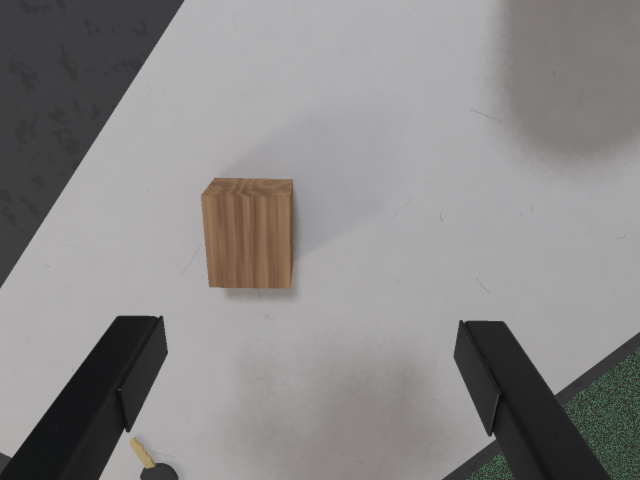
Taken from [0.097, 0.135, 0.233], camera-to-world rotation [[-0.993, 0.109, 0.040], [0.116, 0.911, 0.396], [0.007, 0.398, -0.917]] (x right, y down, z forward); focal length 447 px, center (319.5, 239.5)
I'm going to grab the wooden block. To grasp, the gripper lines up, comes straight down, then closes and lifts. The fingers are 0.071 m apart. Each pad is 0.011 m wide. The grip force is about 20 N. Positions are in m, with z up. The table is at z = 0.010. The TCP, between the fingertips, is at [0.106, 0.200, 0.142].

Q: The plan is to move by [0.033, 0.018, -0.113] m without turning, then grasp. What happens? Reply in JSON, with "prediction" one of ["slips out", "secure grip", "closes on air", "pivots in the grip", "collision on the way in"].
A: {"prediction": "secure grip"}

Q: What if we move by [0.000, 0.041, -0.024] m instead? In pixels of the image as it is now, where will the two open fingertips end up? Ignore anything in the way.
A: [219, 393] and [434, 396]

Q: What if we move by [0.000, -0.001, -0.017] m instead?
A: [183, 295] and [439, 299]

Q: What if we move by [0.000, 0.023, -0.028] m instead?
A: [211, 341] and [430, 344]

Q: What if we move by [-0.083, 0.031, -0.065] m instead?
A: [440, 281] and [617, 284]

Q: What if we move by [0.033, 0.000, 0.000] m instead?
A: [36, 347] and [324, 351]

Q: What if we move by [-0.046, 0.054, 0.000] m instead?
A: [371, 473] and [616, 475]

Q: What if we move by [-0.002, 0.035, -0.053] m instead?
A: [235, 328] and [420, 331]

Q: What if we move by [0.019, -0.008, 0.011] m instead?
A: [53, 341] and [382, 346]
